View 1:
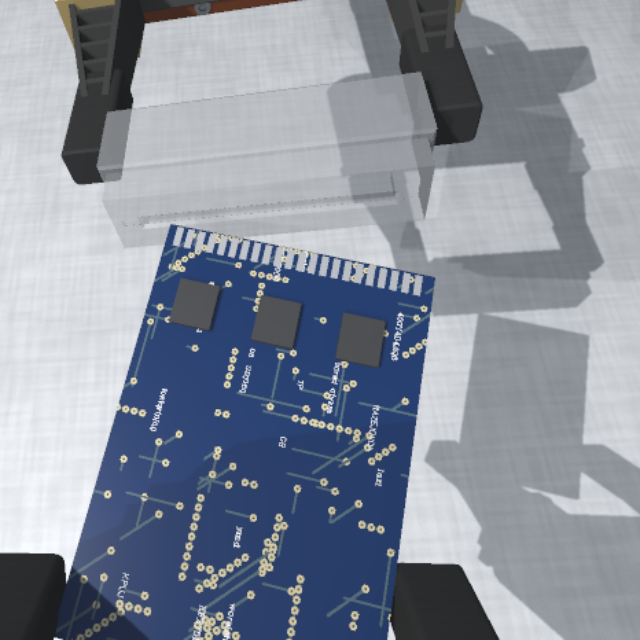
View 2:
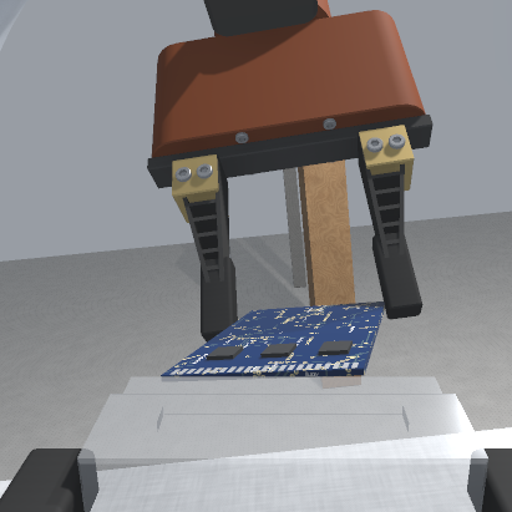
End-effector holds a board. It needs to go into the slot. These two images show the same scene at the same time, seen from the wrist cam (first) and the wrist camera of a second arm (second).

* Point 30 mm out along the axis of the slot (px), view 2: (282, 332)
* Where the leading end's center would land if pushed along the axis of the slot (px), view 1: (296, 206)
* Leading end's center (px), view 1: (299, 251)
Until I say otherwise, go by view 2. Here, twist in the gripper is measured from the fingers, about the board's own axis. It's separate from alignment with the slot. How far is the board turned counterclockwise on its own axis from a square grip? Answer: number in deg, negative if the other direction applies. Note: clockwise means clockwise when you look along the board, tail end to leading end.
1.6
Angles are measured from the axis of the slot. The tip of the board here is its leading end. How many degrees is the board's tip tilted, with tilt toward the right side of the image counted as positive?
-15.5°
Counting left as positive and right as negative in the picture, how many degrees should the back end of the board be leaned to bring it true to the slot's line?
15.5°
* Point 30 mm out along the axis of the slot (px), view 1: (271, 352)
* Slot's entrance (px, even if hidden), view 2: (282, 407)
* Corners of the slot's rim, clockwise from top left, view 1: (141, 219), (396, 193), (395, 202), (145, 226)
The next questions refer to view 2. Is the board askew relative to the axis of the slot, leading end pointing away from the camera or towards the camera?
Towards
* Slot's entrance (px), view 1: (265, 210)
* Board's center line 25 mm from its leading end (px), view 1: (270, 389)
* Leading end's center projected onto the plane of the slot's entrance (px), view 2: (254, 406)
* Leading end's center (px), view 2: (256, 375)
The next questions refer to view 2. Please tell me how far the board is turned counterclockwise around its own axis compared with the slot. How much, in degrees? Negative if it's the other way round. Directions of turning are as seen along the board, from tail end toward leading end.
-9.0
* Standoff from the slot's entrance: 10.5 mm
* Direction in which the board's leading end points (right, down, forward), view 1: [0.23, -0.93, 0.29]
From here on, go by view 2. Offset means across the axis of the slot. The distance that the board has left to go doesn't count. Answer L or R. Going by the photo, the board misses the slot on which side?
L
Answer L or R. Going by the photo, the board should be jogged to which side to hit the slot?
R
